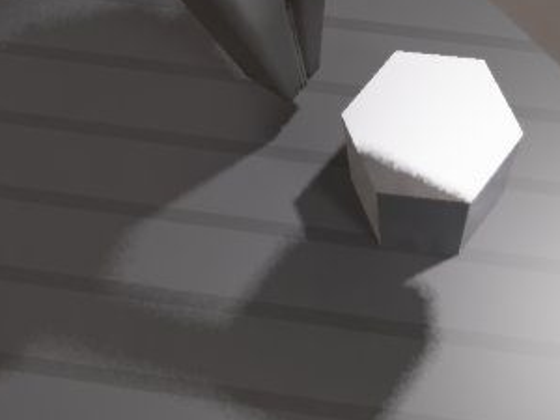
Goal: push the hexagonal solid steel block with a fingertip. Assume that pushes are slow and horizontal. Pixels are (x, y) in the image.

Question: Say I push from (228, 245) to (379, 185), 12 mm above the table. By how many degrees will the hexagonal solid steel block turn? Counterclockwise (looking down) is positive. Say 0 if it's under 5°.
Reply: 0
